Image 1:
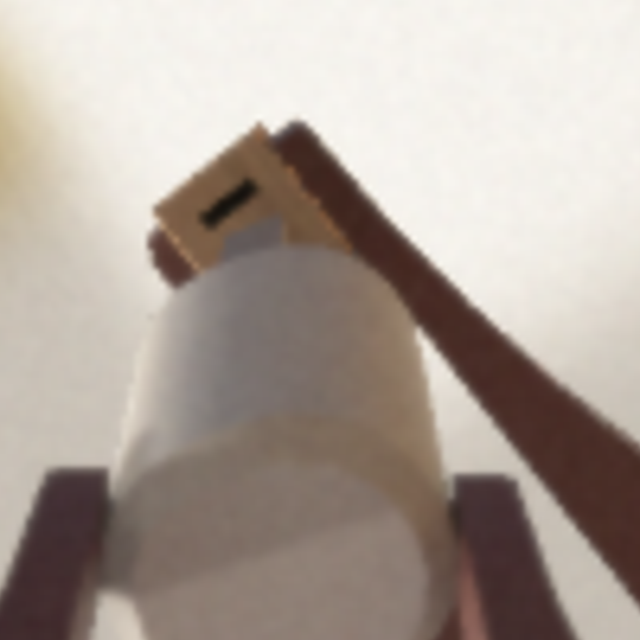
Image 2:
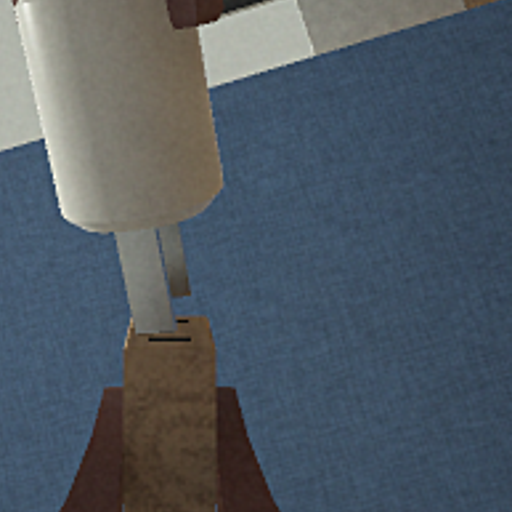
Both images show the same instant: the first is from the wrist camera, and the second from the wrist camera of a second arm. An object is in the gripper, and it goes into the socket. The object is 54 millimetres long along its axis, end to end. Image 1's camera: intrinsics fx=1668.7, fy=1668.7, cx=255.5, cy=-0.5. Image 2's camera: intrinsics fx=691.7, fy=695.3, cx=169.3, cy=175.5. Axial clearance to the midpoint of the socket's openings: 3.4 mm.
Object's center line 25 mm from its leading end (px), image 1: (280, 398)

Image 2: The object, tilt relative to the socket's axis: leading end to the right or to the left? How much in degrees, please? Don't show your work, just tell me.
Right, 10°
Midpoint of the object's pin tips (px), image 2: (166, 313)
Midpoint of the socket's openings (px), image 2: (169, 329)
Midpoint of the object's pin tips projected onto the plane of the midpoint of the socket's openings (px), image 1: (281, 280)
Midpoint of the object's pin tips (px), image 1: (281, 283)
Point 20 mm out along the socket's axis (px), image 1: (265, 273)

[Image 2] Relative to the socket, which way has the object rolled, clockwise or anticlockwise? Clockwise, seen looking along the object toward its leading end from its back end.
Clockwise
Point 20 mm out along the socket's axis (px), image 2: (169, 209)
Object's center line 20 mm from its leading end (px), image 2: (142, 196)
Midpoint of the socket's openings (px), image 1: (267, 252)

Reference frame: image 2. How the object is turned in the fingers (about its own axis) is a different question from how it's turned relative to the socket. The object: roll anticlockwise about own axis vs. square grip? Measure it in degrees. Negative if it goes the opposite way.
+25

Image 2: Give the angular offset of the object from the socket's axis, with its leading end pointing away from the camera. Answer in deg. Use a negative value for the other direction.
+13
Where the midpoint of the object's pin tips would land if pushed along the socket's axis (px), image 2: (166, 334)

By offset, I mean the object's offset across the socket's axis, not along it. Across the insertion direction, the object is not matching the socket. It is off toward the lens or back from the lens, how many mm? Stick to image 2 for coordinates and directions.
Toward the lens, 3.1 mm.

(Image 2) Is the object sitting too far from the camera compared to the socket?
No
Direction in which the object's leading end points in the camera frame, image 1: [0.02, -0.23, 0.97]
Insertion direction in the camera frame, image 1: [0.02, 0.06, 1.00]
